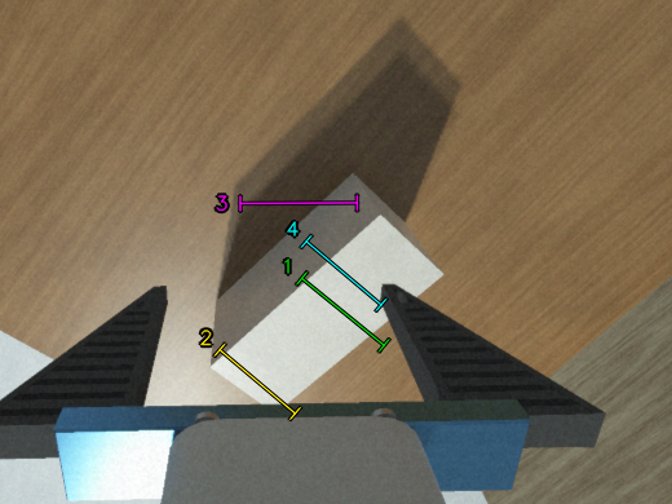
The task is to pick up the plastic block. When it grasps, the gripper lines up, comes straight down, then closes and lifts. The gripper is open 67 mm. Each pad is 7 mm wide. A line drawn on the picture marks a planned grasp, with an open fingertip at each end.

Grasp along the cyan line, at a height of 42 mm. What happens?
It's held firmly, and lifts cleanly.
